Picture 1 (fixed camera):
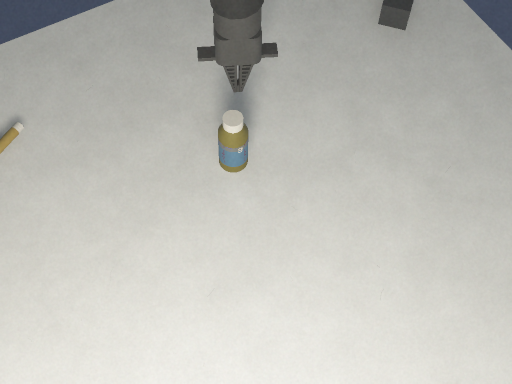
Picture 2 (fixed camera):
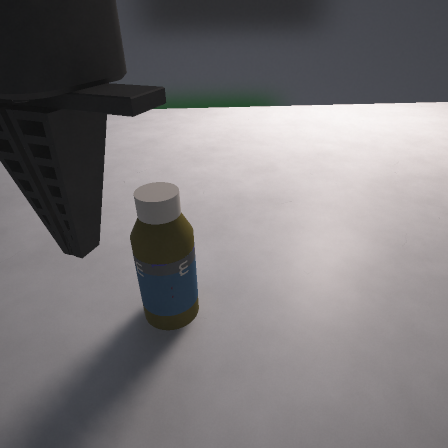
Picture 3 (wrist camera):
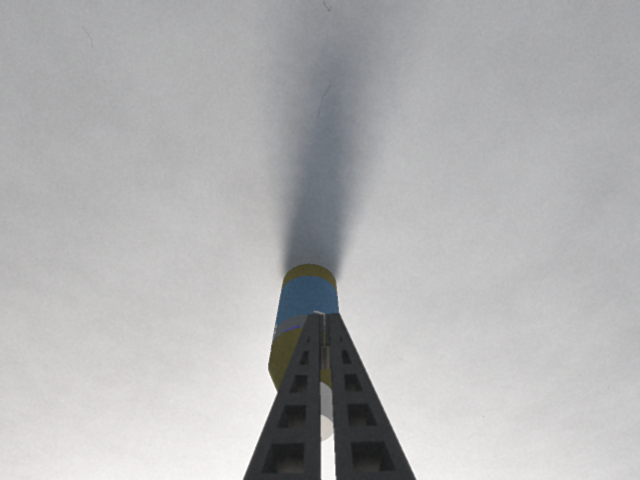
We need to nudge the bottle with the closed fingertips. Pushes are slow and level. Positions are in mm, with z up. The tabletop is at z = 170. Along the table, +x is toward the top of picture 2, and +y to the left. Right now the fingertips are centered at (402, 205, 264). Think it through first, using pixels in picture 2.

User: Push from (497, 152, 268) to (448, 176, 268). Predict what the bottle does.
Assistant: Center of mass: (166, 263)
Path: (198, 169) to (155, 200)
The push is 98 mm up, and the edge of the base is 21 mm past the center of mass.
Tipping takes table friction over about 0.2, and most tables have more.
Answer: It starts to tip over.
